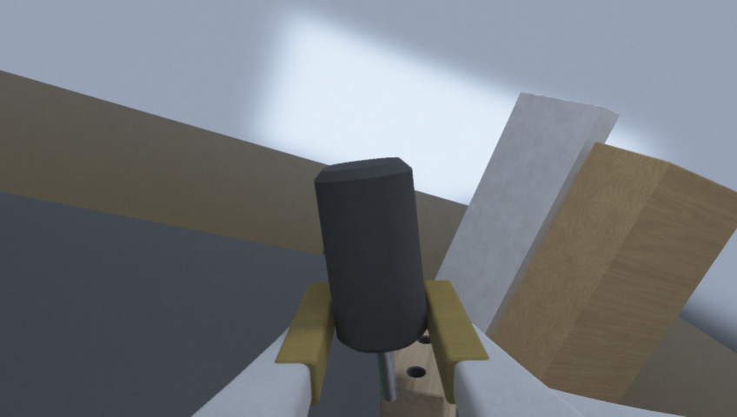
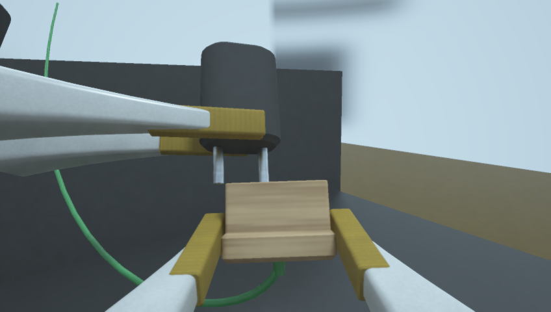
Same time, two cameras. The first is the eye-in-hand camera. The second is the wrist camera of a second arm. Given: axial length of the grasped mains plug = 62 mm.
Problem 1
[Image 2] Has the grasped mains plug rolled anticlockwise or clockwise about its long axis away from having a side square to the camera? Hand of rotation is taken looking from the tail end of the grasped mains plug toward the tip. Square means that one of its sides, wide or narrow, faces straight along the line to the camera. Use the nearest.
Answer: Anticlockwise
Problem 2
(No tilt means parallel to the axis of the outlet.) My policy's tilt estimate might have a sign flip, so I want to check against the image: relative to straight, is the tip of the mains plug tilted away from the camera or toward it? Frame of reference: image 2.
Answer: The tip is tilted toward the camera.
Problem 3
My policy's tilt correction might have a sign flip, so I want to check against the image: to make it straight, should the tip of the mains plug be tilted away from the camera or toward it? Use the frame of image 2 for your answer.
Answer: The tip should be tilted away from the camera.
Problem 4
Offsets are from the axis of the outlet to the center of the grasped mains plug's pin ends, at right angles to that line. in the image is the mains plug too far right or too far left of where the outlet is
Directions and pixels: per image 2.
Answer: too far left
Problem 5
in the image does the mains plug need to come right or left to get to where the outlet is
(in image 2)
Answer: right
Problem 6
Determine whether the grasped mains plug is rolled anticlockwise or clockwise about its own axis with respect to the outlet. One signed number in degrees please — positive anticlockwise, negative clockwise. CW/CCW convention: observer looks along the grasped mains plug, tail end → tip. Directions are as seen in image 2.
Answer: 15
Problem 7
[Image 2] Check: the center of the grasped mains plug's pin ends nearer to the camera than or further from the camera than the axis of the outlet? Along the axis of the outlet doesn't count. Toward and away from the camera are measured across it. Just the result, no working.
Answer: Further
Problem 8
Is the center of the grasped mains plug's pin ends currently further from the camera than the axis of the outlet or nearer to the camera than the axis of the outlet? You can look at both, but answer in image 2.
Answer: Further
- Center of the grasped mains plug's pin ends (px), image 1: (388, 375)
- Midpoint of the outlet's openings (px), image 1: (421, 354)
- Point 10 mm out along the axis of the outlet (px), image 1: (421, 325)
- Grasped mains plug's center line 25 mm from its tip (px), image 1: (378, 294)
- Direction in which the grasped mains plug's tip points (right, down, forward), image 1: [0.12, 0.98, 0.18]
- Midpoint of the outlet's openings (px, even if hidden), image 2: (276, 183)
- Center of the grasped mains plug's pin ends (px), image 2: (241, 184)
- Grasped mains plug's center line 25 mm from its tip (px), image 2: (240, 128)
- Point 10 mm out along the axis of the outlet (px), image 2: (275, 158)
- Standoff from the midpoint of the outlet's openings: 0.8 mm
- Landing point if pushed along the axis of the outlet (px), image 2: (241, 186)
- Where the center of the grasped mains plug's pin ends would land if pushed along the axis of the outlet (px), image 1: (388, 378)
